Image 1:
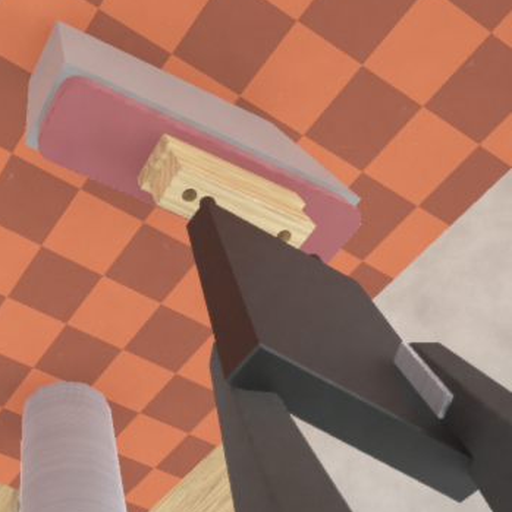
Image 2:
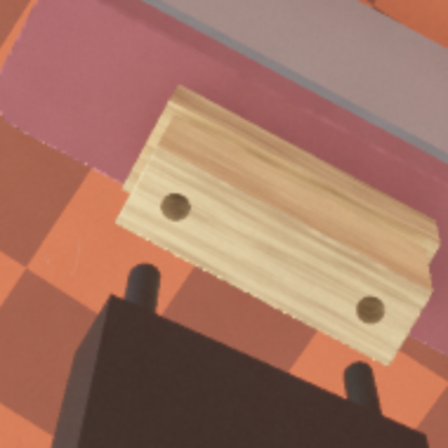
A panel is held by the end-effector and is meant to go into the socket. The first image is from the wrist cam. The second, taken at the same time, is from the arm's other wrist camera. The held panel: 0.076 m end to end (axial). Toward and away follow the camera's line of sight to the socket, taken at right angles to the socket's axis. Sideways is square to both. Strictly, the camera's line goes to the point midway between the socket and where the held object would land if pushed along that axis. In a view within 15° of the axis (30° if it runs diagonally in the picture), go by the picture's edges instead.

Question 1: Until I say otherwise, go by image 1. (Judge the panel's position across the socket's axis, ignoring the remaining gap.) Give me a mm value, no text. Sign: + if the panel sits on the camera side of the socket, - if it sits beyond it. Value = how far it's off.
1.2
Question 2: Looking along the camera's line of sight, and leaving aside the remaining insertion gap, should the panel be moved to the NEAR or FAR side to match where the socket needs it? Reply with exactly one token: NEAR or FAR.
FAR
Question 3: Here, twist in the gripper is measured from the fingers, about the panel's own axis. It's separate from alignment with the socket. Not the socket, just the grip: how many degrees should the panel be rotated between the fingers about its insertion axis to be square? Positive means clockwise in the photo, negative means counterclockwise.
-27°
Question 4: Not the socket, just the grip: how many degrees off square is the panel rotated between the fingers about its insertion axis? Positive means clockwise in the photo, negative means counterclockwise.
27°
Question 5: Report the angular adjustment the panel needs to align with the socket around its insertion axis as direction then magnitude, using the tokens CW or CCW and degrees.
CCW 2
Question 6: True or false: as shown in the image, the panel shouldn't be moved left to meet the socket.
False
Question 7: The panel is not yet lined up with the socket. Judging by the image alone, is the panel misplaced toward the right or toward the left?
Toward the right
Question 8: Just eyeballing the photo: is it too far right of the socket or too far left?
It's too far right.
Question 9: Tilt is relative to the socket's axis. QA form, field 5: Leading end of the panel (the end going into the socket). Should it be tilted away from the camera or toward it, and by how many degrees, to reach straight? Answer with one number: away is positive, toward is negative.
-8°
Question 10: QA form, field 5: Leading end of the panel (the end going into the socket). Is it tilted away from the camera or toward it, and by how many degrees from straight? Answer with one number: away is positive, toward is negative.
8°
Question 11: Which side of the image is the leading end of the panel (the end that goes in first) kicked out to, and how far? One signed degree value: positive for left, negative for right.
-4°
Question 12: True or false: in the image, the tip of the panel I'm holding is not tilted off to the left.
True
